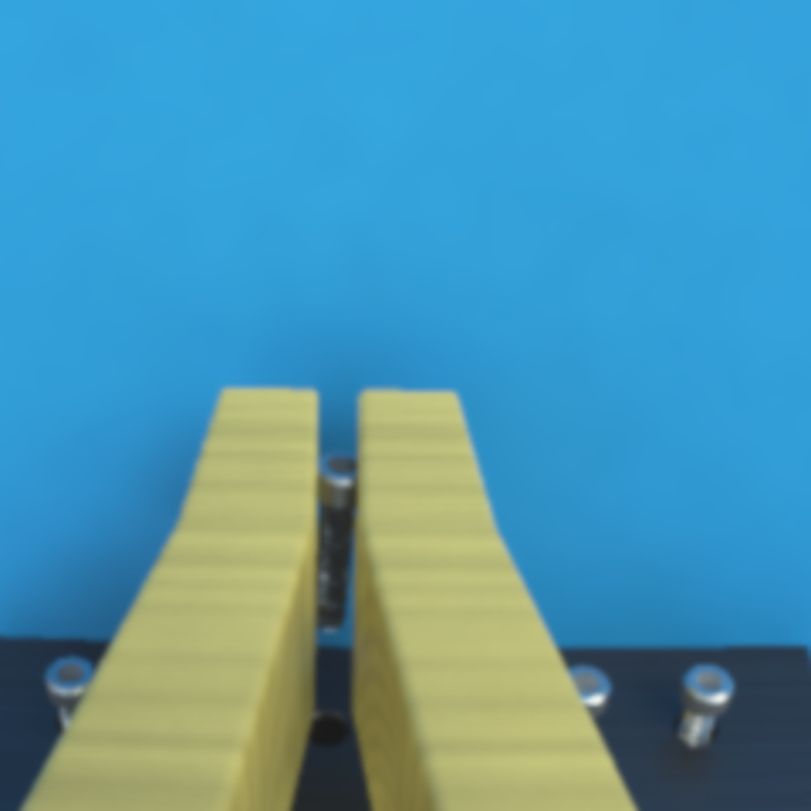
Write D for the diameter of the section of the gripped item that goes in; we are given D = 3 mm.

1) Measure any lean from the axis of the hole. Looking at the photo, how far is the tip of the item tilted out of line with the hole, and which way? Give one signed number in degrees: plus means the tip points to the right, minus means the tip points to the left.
-3.2°
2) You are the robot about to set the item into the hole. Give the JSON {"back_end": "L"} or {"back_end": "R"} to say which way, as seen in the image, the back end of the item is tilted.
{"back_end": "R"}
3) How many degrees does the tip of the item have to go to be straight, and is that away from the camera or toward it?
4.7°, away from the camera
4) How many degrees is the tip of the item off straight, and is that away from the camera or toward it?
4.7°, toward the camera
